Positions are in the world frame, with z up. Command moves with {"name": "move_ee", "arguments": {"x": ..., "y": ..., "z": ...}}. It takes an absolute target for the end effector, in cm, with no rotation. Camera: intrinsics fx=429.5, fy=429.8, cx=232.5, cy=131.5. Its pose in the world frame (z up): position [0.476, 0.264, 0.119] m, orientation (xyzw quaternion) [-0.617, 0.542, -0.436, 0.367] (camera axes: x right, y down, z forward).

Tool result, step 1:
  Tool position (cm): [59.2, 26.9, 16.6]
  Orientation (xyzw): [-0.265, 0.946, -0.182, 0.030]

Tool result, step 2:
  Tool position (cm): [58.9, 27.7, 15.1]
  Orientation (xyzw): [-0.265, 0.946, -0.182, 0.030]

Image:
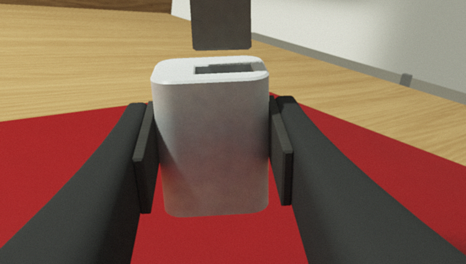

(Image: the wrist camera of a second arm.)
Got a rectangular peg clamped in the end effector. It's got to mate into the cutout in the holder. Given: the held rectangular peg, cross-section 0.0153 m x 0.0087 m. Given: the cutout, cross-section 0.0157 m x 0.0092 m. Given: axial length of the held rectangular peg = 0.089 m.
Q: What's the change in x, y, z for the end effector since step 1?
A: [-0.3, 0.8, -1.5]

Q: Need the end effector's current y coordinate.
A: 27.7 cm
